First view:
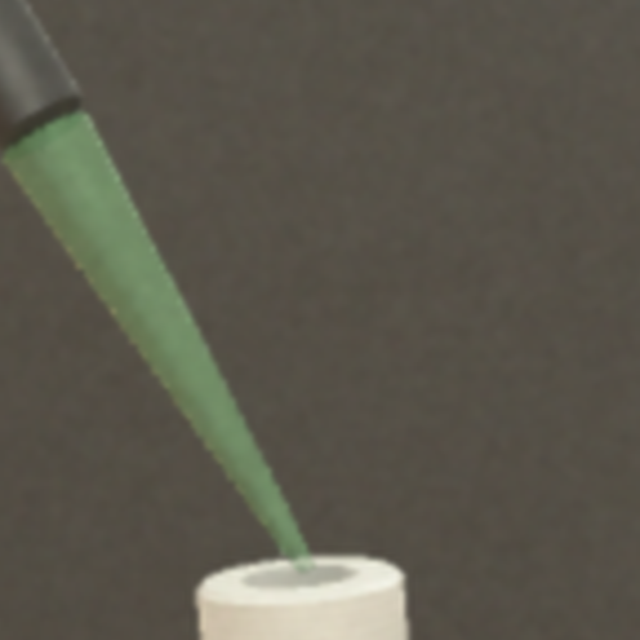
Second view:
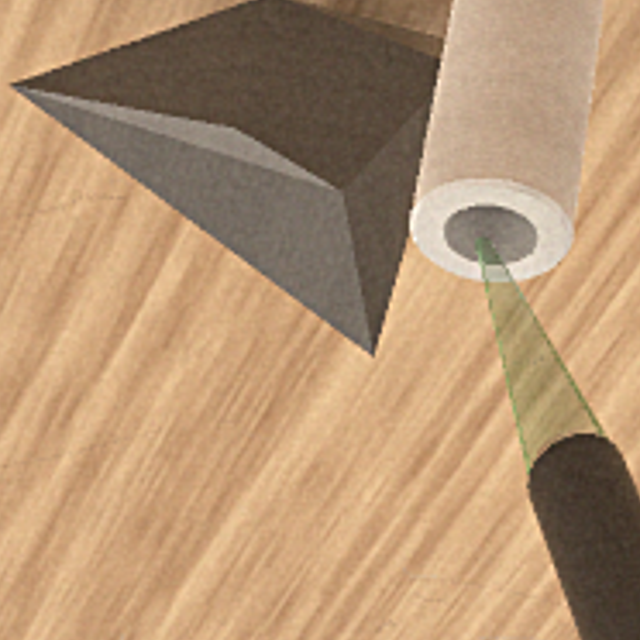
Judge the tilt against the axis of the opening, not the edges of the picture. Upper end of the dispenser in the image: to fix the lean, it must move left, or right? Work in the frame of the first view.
right
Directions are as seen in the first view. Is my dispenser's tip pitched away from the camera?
No.
